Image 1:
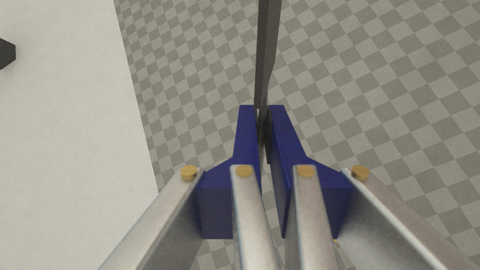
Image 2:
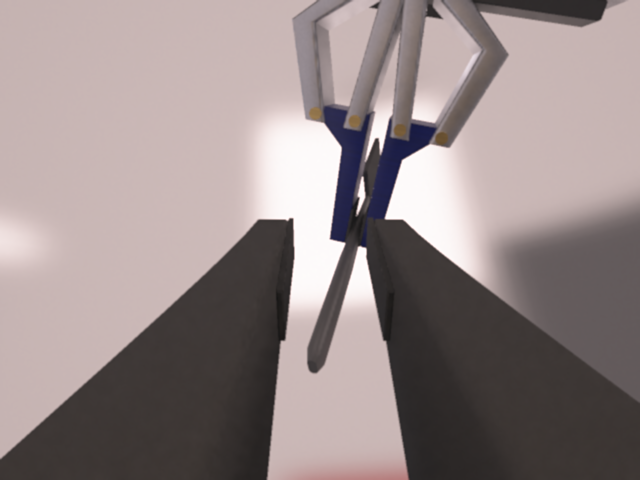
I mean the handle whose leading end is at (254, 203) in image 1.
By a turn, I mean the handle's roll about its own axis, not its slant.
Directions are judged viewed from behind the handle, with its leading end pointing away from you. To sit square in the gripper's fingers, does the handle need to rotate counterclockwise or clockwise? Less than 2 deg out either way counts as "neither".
counterclockwise
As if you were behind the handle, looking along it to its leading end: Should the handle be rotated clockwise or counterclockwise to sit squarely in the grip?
counterclockwise
